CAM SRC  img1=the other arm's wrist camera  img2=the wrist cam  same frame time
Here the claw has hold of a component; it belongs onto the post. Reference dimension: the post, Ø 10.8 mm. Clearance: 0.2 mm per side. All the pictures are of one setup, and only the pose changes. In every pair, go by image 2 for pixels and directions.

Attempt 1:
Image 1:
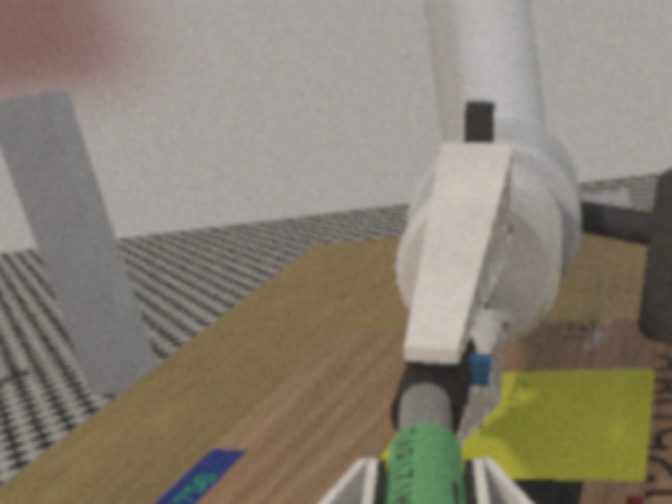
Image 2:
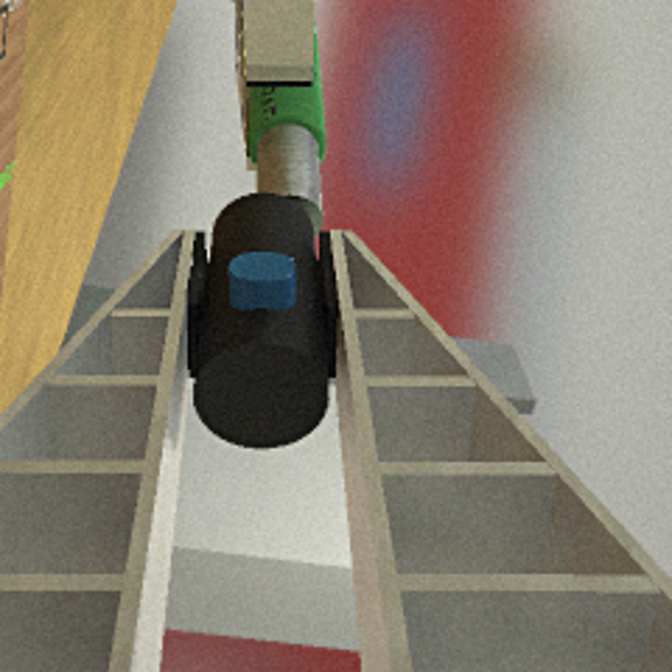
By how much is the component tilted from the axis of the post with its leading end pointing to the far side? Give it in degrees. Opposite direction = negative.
8.5
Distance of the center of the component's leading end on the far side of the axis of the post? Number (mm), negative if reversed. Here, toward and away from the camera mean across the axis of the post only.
-0.1
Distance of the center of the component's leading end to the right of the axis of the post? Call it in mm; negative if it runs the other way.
-4.2
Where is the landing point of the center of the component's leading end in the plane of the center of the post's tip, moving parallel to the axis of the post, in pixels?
(263, 221)

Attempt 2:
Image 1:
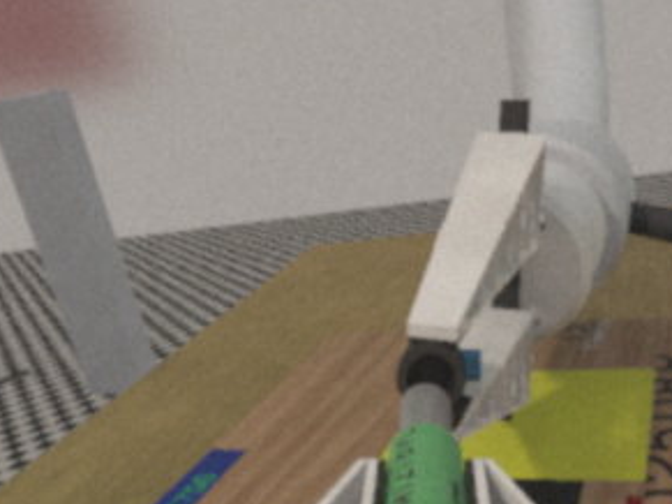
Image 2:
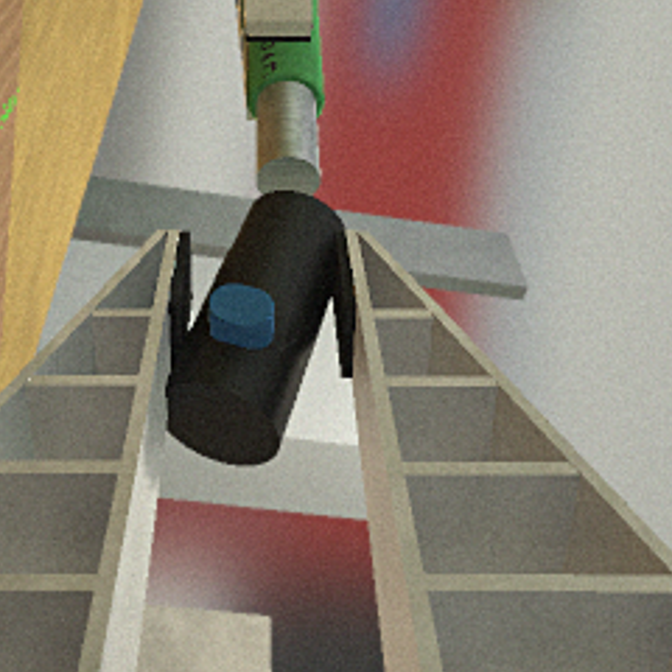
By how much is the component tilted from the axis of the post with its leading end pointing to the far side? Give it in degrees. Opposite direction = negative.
2.4
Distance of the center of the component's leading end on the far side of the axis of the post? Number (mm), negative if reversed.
-1.2
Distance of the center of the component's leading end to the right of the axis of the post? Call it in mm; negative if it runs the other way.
1.3
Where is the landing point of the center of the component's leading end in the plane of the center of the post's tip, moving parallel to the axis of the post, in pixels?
(295, 175)

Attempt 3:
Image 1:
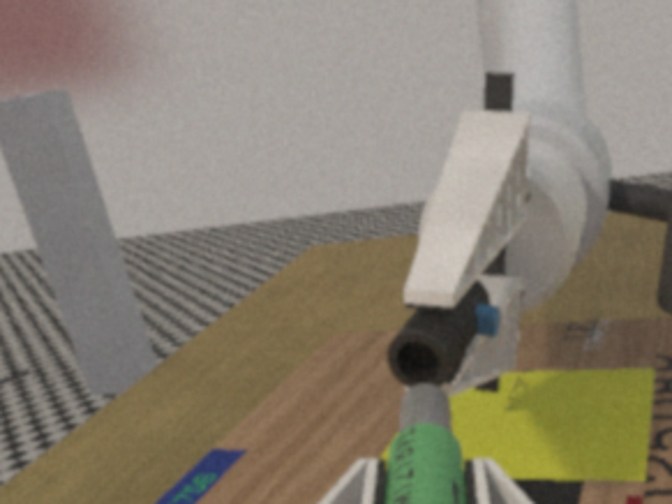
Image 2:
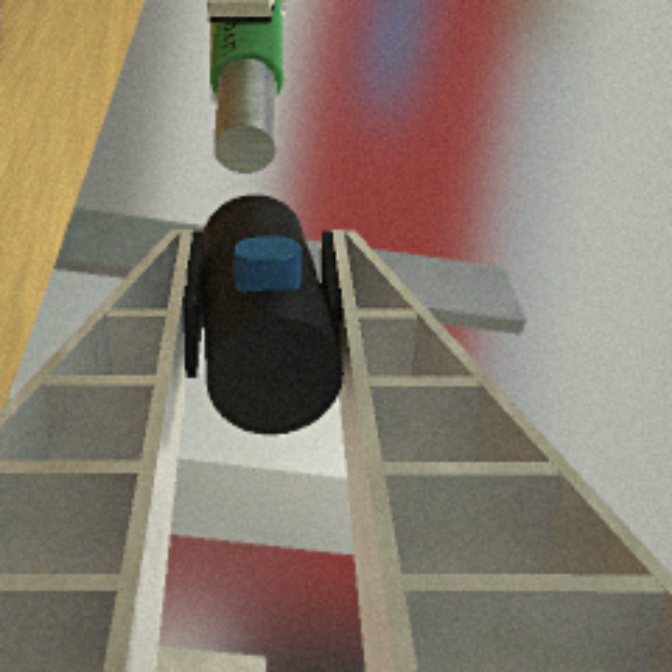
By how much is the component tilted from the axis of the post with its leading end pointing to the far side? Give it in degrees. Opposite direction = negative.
18.9
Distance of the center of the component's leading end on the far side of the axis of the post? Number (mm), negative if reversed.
1.8
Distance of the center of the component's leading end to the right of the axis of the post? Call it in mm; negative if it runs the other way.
1.6
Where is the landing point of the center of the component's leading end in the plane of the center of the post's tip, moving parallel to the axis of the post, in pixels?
(253, 158)
